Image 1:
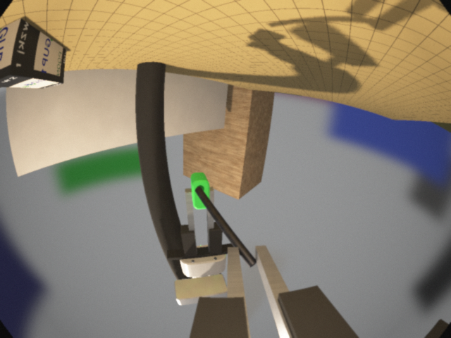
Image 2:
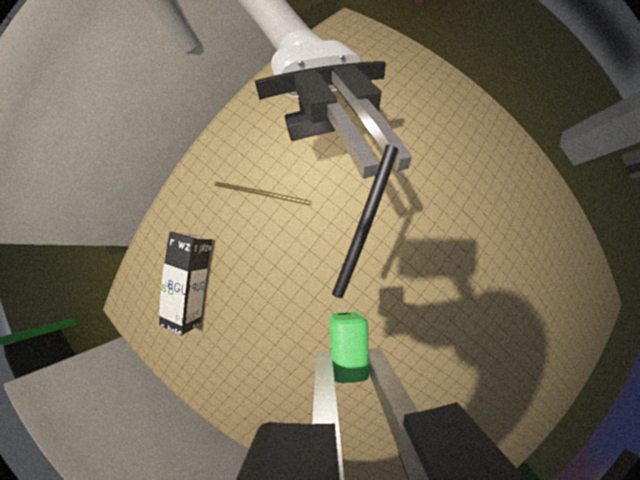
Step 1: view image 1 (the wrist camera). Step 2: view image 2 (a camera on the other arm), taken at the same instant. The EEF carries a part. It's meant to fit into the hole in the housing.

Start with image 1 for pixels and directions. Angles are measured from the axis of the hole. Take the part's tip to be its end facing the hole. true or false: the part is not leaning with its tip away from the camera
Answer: true

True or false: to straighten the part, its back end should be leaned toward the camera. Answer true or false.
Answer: true

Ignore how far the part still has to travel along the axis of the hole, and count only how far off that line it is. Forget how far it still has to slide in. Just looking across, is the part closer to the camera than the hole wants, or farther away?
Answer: closer

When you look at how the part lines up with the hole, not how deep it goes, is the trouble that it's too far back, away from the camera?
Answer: No

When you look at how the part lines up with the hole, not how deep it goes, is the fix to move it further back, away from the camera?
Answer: Yes

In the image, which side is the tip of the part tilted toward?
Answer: Left

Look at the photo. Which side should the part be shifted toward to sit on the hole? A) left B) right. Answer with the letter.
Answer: B

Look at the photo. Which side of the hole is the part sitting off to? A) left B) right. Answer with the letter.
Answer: A

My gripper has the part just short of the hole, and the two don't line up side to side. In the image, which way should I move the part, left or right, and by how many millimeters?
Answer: Right, 2.2 mm
